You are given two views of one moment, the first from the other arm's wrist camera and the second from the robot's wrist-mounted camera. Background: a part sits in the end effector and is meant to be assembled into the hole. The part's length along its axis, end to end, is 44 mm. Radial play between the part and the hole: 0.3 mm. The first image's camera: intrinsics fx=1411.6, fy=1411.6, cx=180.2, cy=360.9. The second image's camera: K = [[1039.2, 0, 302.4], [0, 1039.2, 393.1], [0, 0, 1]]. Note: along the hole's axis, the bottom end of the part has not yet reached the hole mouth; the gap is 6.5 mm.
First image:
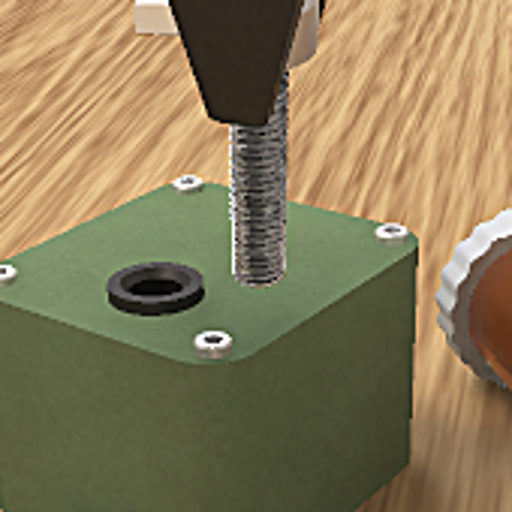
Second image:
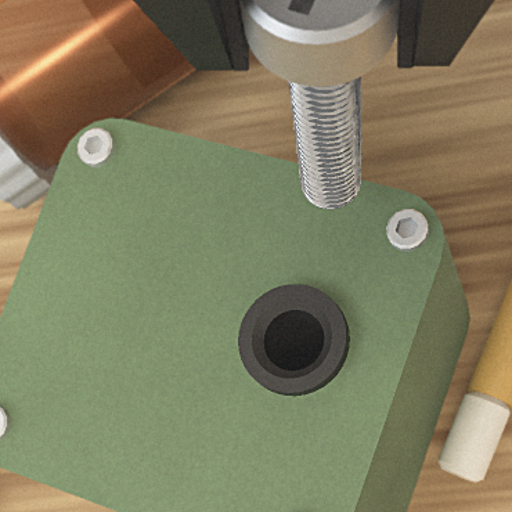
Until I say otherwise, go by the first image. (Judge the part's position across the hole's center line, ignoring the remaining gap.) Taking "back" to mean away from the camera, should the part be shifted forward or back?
back
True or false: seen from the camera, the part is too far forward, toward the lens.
True
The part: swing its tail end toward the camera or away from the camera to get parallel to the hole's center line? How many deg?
11.4° away
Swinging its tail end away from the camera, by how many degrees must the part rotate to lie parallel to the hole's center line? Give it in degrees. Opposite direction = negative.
11.4
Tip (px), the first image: (258, 273)
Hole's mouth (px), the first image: (155, 281)
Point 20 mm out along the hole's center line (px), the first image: (148, 160)
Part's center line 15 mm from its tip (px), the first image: (258, 185)
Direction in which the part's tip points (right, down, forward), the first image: [0.03, 0.78, 0.63]
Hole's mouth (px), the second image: (291, 337)
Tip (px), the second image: (331, 183)
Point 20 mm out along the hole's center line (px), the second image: (249, 299)
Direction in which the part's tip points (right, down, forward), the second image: [0.05, 0.25, 0.97]
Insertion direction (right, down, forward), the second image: [0.24, 0.18, 0.96]
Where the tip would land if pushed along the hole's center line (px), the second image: (341, 200)
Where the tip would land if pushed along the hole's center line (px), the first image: (259, 313)
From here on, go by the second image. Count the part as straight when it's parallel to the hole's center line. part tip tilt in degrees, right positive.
-10.7
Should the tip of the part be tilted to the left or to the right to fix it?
The tip should be tilted to the right.
